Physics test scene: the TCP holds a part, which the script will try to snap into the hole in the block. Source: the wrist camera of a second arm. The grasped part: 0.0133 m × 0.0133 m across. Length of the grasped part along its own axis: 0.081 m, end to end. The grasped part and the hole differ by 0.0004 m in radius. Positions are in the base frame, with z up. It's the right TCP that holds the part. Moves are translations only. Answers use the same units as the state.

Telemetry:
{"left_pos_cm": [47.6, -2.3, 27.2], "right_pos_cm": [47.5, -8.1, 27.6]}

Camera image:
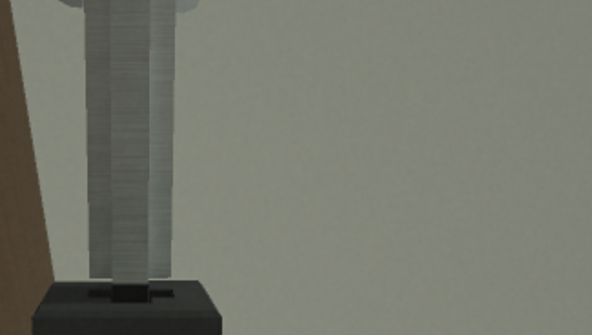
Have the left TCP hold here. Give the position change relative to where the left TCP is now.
[0.0, 0.0, 0.0]
